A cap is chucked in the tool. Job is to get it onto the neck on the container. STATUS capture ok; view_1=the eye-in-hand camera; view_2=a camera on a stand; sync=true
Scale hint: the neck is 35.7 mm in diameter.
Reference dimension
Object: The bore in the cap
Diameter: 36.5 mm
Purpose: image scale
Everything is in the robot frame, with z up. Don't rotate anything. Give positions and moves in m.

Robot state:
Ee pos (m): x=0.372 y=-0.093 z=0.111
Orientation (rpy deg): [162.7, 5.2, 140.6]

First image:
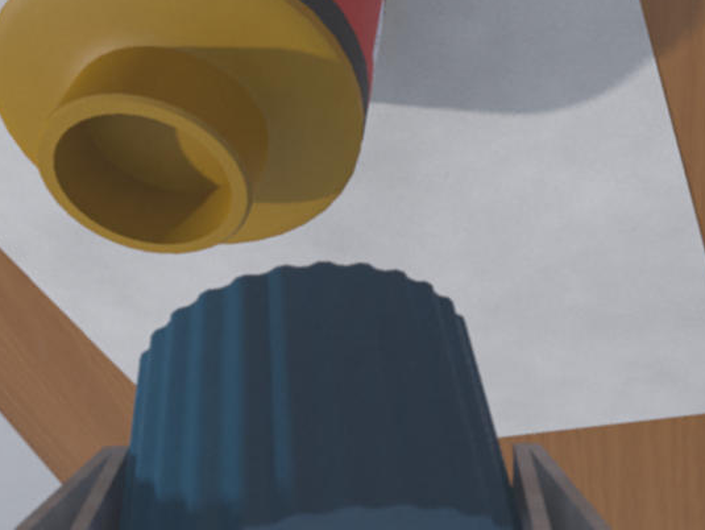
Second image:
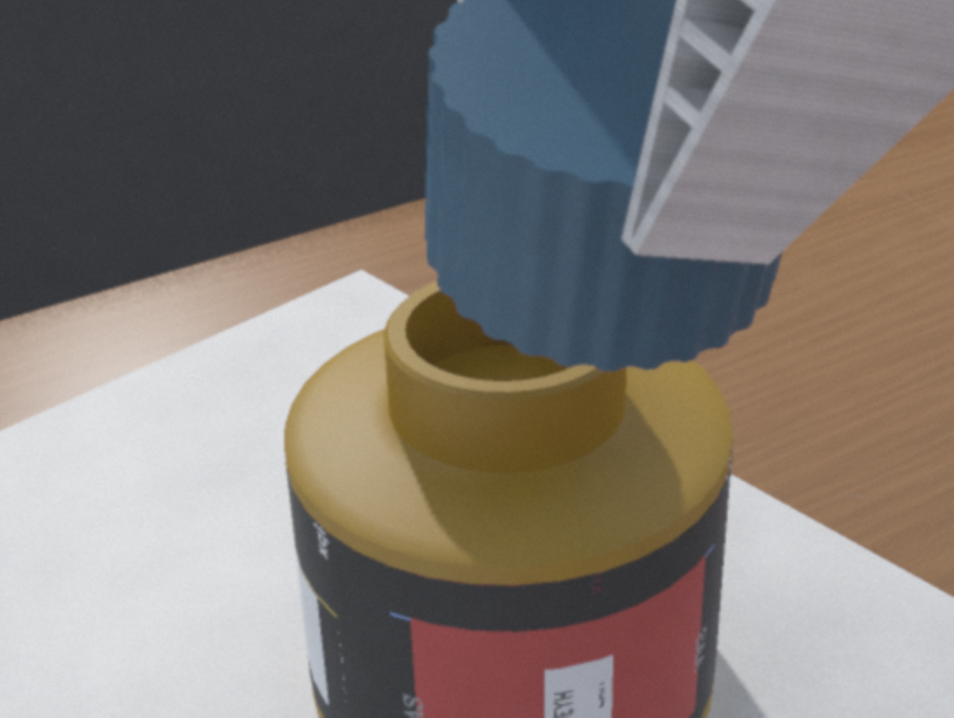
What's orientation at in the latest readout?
[162.7, 5.2, 140.6]
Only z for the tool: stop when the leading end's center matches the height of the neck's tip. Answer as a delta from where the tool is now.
x=0.000 y=0.000 z=-0.030
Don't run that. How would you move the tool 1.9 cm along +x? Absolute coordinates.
x=0.391 y=-0.093 z=0.111
